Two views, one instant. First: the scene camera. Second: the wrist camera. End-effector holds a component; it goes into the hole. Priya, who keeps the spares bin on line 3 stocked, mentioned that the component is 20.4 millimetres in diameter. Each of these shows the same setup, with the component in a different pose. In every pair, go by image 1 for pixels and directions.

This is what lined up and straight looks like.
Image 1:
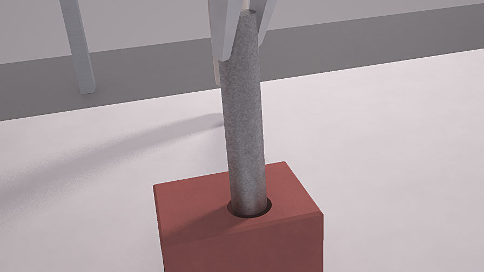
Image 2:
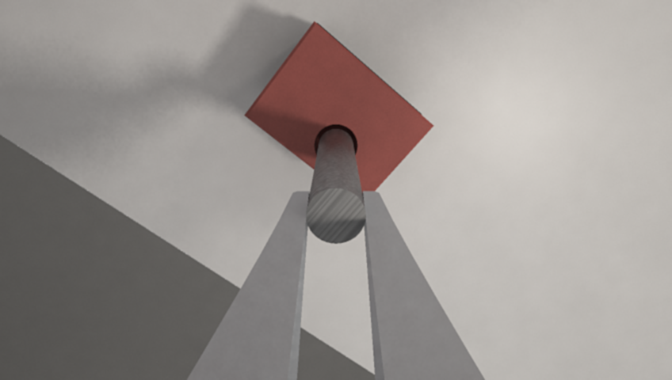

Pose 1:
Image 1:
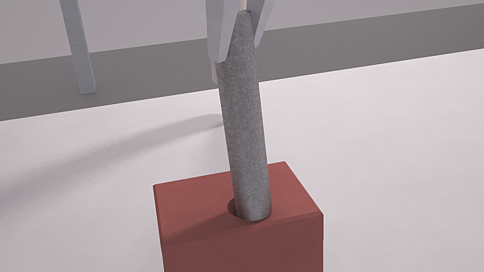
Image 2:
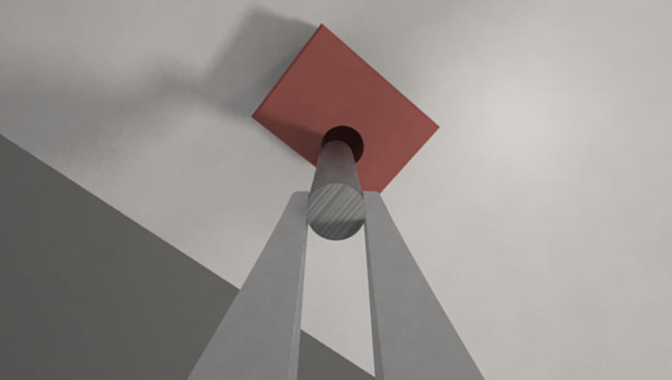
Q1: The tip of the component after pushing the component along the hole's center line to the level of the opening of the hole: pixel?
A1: [254, 211]

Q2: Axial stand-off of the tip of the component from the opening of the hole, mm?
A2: 1 mm

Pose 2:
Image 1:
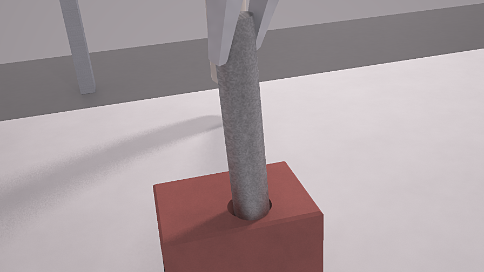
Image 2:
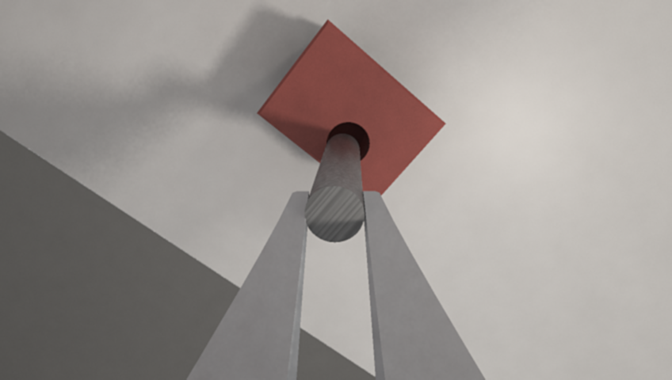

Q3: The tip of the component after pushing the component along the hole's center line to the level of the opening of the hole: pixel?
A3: [251, 210]

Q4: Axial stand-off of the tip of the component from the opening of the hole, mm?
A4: 1 mm
